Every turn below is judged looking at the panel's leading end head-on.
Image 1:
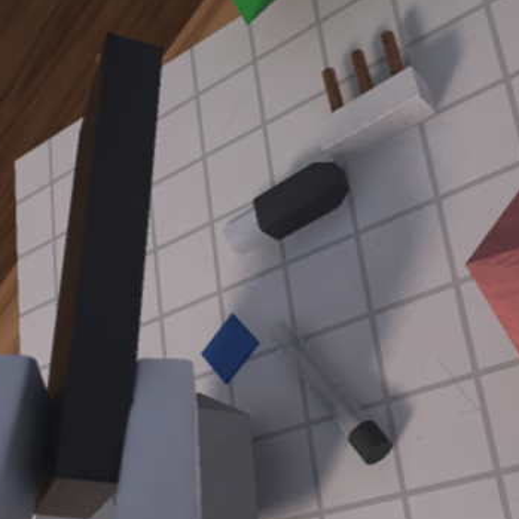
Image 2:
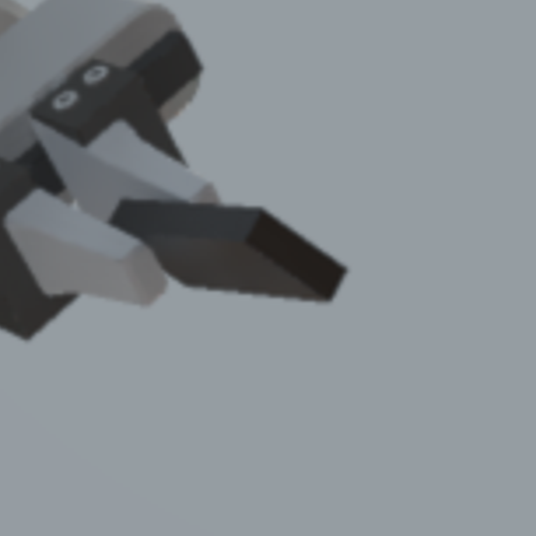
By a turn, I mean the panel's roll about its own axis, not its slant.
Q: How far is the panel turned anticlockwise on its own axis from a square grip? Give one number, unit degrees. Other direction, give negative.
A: 20

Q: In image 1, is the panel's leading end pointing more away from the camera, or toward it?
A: away

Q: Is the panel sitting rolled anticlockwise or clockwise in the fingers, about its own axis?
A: anticlockwise
